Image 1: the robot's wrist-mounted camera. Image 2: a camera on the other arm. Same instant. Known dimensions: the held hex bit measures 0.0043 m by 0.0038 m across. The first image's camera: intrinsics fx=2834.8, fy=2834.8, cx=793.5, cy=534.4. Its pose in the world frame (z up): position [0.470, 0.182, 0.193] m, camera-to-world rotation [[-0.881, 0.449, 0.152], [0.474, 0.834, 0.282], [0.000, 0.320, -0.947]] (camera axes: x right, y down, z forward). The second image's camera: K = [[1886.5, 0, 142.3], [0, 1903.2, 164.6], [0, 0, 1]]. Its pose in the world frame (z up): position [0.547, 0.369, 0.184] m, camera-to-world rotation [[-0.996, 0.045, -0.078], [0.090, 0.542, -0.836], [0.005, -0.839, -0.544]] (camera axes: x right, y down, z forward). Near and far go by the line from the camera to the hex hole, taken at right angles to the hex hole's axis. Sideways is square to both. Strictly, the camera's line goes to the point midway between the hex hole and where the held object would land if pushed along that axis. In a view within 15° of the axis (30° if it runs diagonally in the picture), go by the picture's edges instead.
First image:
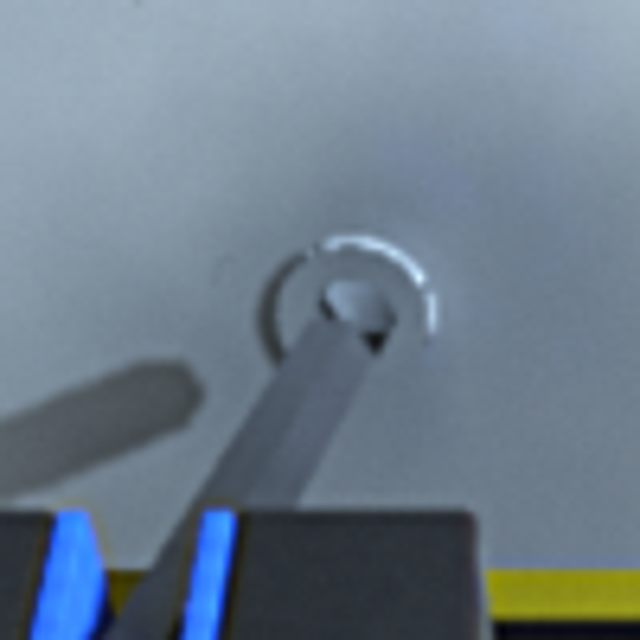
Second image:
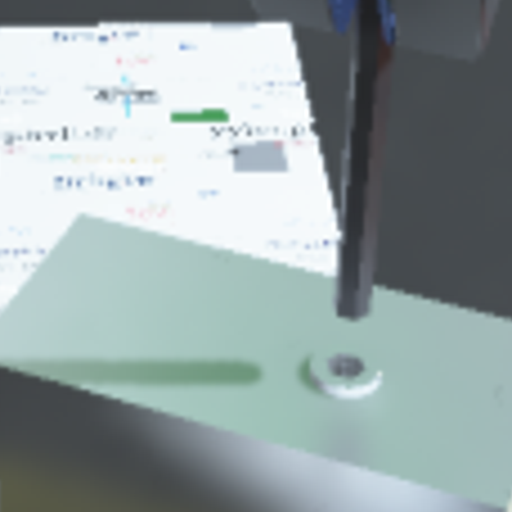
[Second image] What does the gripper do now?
It's lined up and straight, so slide it straight in.
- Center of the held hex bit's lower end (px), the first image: [332, 356]
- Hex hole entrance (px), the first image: [353, 319]
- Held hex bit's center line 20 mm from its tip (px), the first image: [262, 477]
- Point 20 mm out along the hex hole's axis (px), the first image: [289, 427]
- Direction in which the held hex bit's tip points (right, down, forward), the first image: [0.00, -0.32, 0.95]
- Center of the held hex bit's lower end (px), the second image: [351, 310]
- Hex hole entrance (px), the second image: [345, 365]
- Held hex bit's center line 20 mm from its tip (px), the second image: [363, 159]
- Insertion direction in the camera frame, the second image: [0.00, 0.84, 0.54]
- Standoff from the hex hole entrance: 7.8 mm
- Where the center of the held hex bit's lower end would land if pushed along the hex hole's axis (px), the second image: [346, 365]
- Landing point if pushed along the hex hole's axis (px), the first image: [355, 317]
